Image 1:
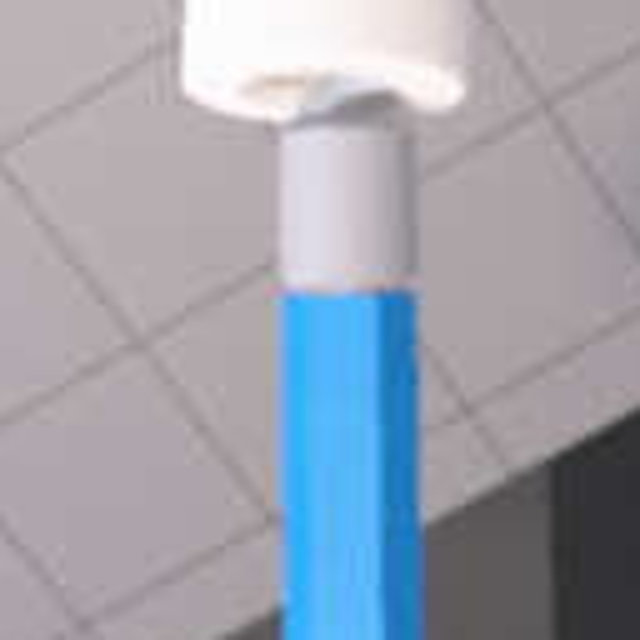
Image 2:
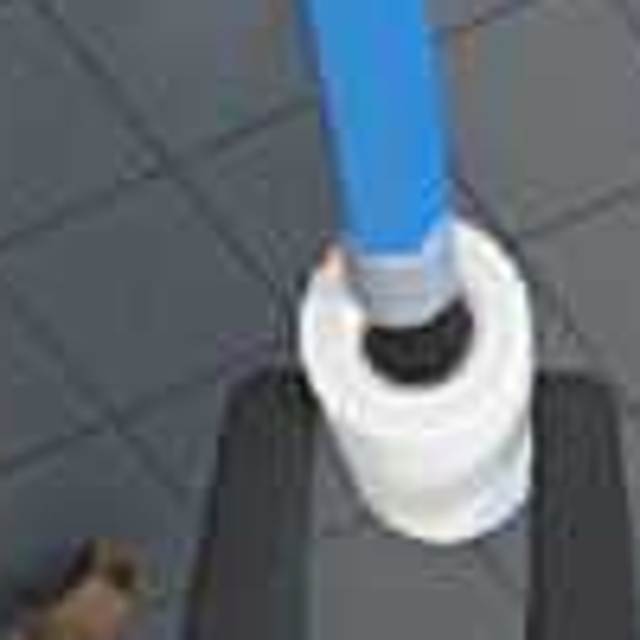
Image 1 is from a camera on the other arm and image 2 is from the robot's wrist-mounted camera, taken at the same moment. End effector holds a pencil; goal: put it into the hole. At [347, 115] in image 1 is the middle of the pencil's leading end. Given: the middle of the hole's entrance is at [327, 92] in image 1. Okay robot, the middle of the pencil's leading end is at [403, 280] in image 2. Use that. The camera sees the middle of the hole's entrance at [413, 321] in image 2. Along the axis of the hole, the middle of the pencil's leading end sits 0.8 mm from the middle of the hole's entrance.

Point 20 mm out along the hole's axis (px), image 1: [321, 410]
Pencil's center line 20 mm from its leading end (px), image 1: [351, 424]
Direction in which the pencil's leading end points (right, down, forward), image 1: [-0.02, -1.00, 0.06]
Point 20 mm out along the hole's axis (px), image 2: [390, 242]
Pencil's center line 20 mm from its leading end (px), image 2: [381, 150]
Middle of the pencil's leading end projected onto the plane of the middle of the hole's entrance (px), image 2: [404, 283]
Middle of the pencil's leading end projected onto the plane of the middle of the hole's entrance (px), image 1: [347, 103]
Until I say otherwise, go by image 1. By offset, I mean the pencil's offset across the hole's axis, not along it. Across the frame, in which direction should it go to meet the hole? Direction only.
left
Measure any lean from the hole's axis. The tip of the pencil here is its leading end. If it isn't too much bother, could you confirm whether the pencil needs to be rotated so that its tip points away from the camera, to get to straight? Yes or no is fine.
Yes
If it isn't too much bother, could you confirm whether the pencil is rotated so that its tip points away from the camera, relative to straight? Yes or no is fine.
No
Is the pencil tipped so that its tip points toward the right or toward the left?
Its tip points toward the left.
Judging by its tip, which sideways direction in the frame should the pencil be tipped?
Right
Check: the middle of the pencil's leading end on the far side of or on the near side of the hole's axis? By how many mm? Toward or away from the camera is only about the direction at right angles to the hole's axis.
3 mm to the far side
